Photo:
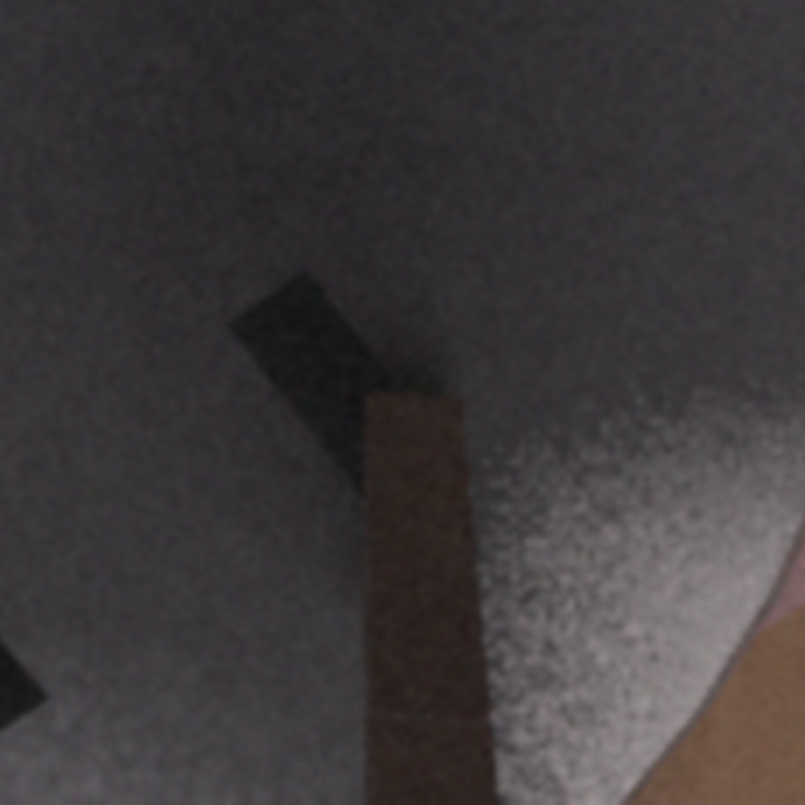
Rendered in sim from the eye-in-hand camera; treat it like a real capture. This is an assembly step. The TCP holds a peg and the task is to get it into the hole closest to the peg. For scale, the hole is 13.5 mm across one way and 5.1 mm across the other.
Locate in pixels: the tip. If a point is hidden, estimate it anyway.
[410, 506]
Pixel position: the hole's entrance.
[344, 396]
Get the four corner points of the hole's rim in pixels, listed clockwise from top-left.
[225, 324], [306, 268], [461, 467], [381, 521]
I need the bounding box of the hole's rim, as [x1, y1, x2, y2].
[225, 268, 461, 521]
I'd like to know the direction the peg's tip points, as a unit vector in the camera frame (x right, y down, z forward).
[0.05, -0.31, 0.95]
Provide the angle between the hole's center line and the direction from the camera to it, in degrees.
24 deg
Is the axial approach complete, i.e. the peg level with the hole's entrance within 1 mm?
yes
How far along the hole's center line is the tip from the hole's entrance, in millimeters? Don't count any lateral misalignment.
0.7 mm
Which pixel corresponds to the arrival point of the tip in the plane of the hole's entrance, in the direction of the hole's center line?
[409, 500]
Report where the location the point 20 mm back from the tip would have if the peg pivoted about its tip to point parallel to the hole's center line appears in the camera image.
[444, 720]
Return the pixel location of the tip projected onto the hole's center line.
[345, 402]
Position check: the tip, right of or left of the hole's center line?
right
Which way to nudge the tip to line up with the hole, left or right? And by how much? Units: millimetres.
left, 2.6 mm
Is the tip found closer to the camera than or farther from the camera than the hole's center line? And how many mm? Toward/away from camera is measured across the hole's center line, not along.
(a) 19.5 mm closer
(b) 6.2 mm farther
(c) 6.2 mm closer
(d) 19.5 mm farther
b
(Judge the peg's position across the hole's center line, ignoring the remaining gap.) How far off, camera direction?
6.2 mm too far from the camera.
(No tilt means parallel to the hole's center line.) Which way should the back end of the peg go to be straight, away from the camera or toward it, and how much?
Toward the camera, 4 degrees.
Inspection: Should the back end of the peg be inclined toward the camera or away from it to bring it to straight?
The back end should be inclined 4° toward the camera.
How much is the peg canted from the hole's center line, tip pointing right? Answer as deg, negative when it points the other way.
+3
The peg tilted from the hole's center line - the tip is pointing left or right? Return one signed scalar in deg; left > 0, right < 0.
-3
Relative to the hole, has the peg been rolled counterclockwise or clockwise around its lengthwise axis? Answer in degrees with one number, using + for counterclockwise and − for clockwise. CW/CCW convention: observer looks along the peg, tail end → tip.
-36
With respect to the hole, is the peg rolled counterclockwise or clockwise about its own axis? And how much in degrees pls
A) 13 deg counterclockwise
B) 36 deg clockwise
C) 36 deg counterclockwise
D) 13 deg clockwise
B
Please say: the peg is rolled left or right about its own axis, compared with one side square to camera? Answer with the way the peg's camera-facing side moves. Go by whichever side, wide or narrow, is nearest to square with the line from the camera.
right
